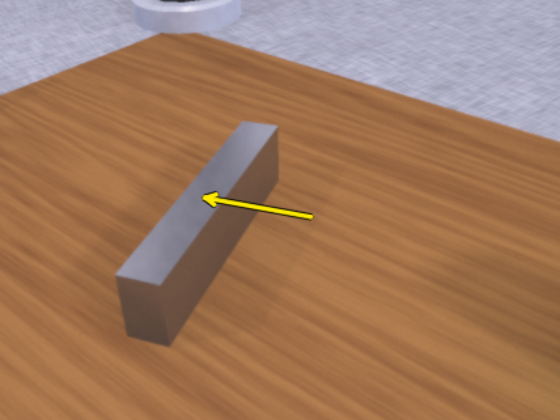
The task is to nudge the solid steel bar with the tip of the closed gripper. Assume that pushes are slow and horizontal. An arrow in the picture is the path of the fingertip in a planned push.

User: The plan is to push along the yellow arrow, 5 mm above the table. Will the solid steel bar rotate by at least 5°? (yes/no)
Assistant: yes
